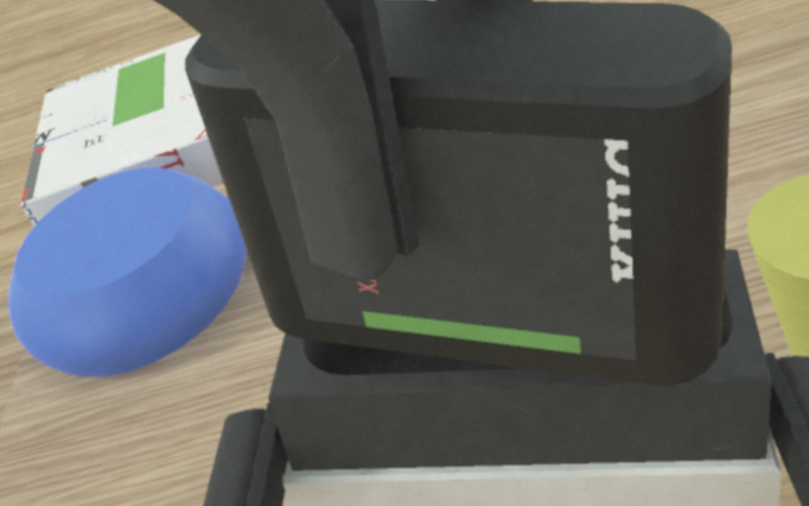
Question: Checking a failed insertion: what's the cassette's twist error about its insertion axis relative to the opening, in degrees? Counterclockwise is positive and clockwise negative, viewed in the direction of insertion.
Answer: -12.3°
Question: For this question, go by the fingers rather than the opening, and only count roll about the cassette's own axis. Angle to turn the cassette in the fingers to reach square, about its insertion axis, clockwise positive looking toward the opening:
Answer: +16.1°
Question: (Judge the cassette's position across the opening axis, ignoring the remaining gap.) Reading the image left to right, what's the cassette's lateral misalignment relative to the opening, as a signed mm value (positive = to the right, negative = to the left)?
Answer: -3.1 mm
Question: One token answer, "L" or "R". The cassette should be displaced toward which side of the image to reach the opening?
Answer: R
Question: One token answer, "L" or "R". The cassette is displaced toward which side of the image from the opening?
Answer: L
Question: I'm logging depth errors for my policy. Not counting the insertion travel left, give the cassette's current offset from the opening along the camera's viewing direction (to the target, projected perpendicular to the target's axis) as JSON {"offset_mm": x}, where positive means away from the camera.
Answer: {"offset_mm": -7.2}
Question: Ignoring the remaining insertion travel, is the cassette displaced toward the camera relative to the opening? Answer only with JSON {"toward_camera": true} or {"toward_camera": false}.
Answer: {"toward_camera": true}
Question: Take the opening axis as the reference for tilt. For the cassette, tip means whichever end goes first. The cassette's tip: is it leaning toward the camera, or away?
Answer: away
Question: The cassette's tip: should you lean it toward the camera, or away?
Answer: toward
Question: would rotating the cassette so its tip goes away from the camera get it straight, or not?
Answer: no
